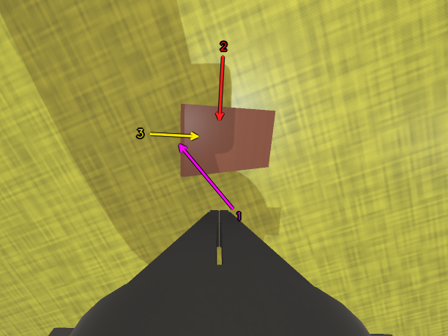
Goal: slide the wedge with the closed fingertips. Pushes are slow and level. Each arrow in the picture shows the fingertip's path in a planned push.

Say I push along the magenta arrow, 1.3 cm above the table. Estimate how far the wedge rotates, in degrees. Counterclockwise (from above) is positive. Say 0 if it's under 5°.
-38
